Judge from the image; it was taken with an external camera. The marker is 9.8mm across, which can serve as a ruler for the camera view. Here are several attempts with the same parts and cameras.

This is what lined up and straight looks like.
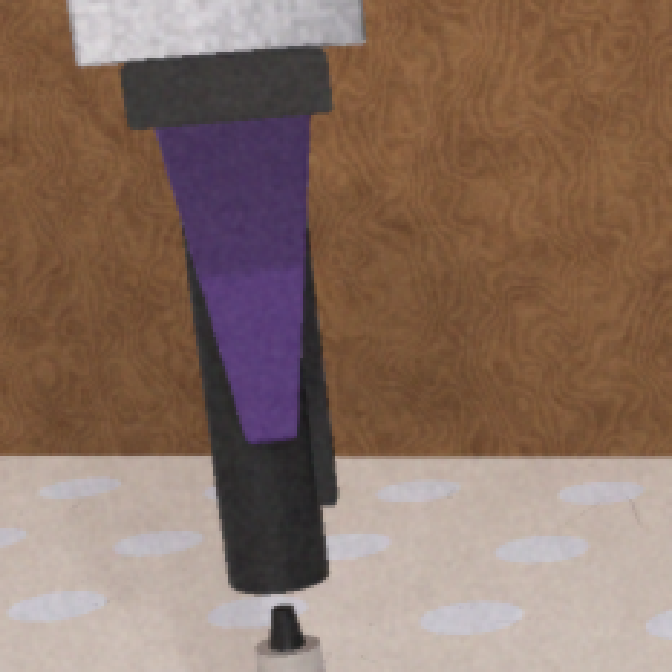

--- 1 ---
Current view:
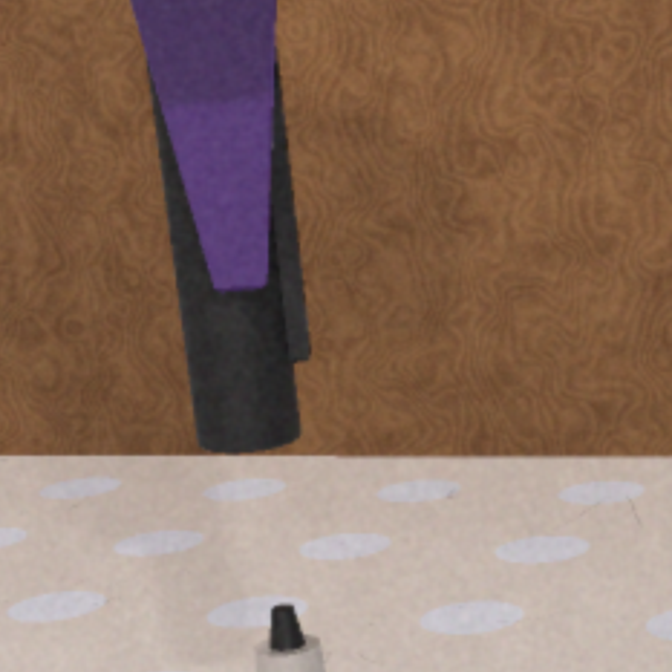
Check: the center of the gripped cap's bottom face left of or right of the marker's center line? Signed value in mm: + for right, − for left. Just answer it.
-1.5
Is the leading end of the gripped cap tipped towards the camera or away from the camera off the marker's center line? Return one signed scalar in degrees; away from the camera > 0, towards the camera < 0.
1
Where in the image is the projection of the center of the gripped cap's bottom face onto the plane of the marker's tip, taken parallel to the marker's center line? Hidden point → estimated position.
(271, 612)
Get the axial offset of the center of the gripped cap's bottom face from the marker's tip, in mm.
23.3 mm

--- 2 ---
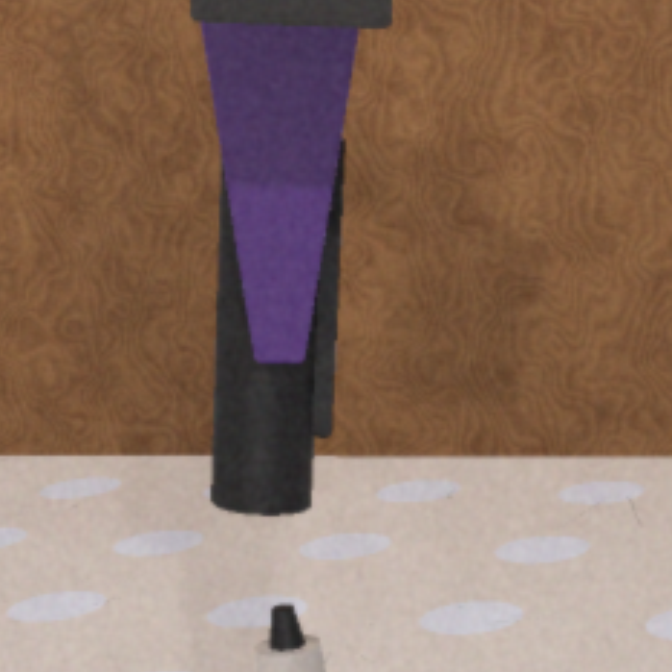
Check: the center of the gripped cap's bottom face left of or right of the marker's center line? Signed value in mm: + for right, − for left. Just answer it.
-1.1
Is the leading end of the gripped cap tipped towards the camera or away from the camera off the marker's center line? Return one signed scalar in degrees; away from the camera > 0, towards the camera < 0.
-2
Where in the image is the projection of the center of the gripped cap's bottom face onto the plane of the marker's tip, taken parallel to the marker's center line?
(272, 594)
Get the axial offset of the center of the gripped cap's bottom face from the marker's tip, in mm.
12.5 mm

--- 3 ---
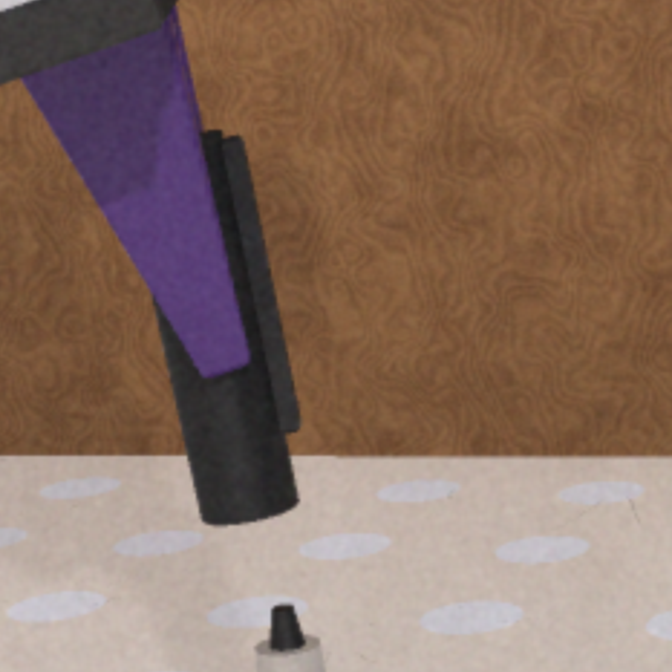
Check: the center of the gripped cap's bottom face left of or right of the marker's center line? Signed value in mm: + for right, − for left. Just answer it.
-2.6
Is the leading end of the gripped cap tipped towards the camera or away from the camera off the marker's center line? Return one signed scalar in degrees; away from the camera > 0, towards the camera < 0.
-2
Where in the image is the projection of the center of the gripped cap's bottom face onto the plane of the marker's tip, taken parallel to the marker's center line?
(261, 592)
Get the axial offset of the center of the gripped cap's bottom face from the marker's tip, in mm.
11.3 mm

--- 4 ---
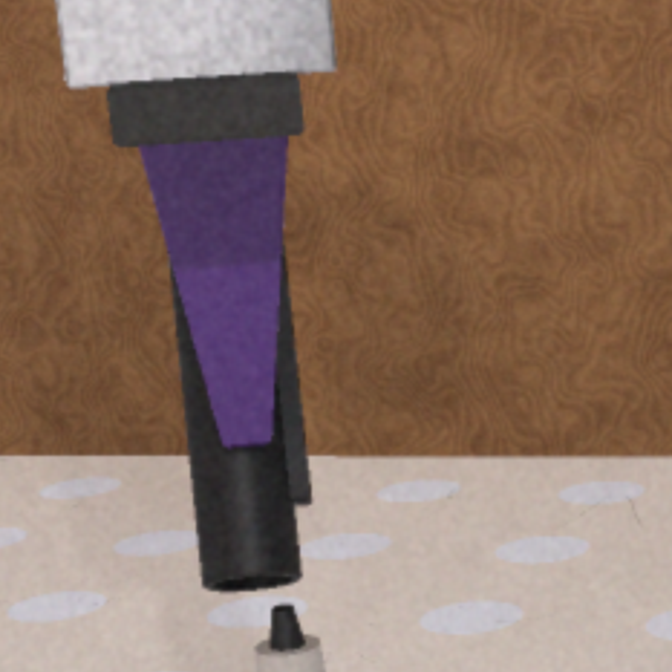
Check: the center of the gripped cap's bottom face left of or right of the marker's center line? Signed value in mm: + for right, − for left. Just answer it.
-3.5
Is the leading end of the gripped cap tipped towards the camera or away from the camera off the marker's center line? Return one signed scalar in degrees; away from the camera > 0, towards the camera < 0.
-26
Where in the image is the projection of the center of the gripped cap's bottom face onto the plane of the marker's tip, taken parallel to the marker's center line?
(255, 604)
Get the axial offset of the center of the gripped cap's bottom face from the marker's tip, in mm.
2.9 mm

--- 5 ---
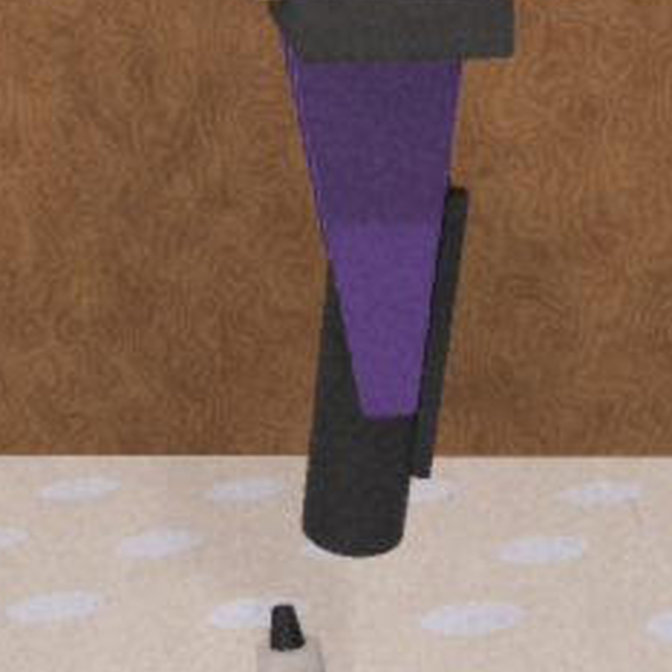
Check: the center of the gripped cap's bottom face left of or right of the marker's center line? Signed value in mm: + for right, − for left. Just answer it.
10.2
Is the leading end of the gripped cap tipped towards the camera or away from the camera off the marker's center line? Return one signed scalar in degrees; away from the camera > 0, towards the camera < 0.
18
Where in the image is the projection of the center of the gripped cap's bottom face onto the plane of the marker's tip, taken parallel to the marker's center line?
(360, 606)
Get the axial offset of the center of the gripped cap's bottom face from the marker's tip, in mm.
10.5 mm

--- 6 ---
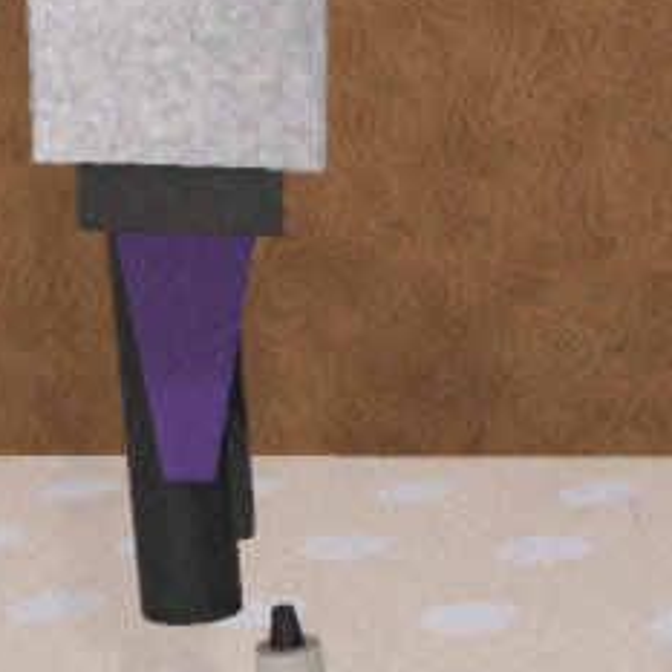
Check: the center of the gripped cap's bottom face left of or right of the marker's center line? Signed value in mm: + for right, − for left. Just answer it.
-11.8
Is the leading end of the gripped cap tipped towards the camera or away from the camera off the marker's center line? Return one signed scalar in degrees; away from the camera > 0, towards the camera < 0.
-2
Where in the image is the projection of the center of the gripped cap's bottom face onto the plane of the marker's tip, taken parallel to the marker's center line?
(193, 616)
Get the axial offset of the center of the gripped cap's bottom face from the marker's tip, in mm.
0.5 mm

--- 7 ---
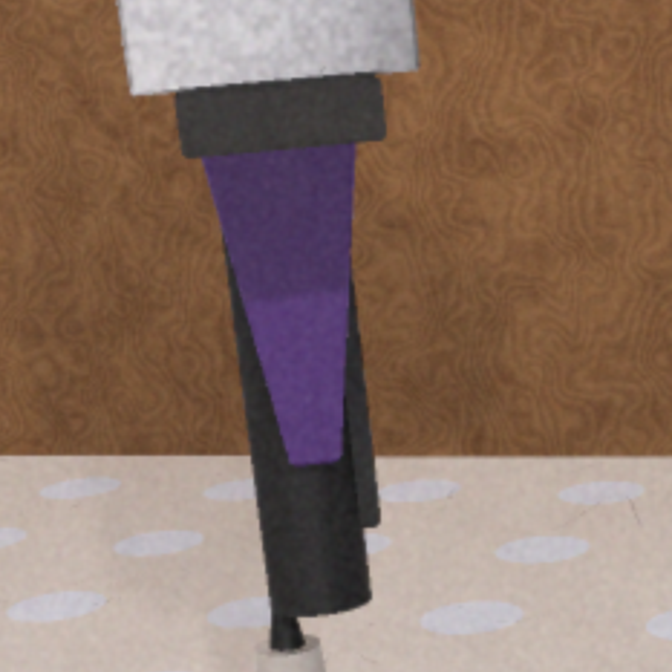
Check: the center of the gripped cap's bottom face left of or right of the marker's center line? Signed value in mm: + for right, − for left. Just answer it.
5.1
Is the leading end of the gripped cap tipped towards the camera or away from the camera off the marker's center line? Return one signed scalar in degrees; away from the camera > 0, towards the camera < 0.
-4
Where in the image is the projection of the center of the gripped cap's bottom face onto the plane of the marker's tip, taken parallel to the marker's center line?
(322, 612)
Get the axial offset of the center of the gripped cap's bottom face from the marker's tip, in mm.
1.1 mm
